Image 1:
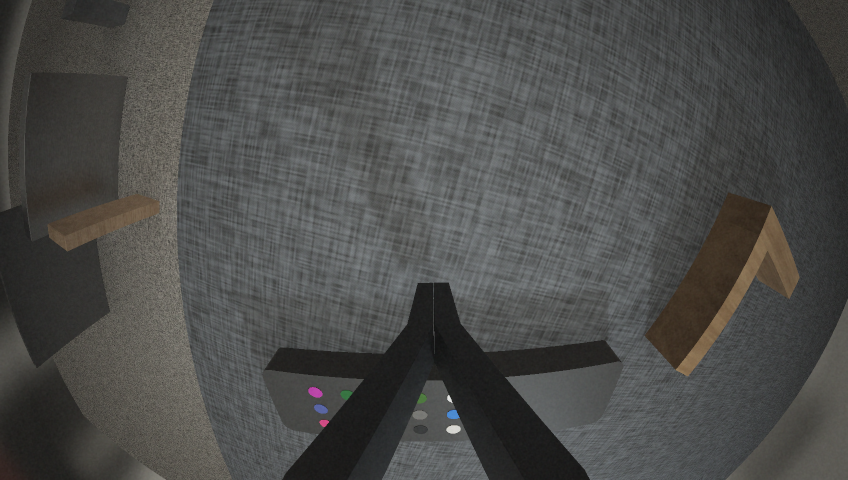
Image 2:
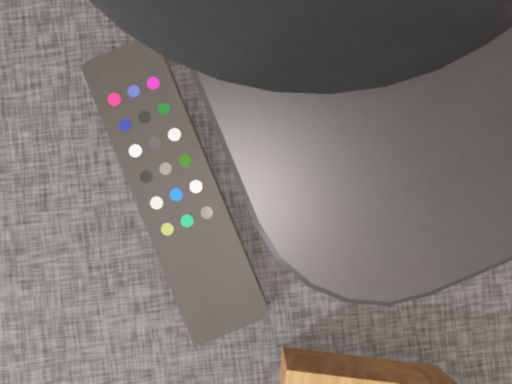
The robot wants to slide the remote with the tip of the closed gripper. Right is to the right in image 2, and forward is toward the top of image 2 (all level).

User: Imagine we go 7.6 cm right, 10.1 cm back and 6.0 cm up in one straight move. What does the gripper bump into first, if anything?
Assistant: Nothing
